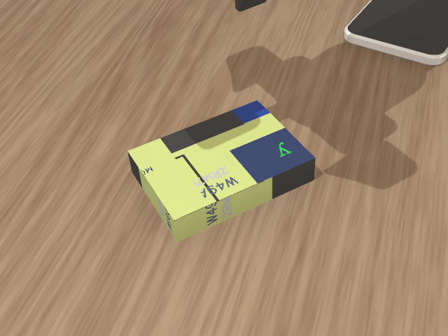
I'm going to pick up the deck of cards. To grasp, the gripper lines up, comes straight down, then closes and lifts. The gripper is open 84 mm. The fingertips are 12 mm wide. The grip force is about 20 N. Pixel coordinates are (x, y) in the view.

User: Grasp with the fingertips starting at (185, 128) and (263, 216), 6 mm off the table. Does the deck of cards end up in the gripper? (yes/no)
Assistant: yes
